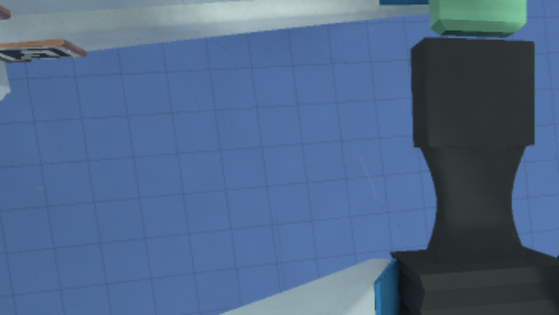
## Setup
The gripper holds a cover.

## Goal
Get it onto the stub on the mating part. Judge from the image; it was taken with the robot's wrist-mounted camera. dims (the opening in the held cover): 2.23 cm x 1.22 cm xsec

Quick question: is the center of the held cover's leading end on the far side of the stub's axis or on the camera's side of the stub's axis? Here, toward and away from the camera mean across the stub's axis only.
Camera's side
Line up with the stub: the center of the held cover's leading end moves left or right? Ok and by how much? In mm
1.5 mm right
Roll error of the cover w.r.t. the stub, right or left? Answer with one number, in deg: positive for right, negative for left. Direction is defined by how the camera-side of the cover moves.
2
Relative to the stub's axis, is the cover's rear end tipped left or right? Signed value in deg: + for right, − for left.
0
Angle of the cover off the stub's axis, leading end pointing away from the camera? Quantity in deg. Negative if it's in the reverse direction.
0
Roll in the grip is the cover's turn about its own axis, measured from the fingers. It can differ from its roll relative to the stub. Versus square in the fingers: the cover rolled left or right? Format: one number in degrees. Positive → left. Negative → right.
-18
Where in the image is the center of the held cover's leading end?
(471, 44)
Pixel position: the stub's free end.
(477, 34)
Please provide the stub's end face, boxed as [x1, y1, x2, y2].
[439, 30, 515, 37]
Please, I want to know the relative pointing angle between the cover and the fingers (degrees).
90
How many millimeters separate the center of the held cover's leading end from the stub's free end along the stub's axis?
3.2 mm
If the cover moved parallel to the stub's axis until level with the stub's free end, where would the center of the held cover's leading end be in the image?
(470, 30)
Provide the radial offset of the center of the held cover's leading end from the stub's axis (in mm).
4.6
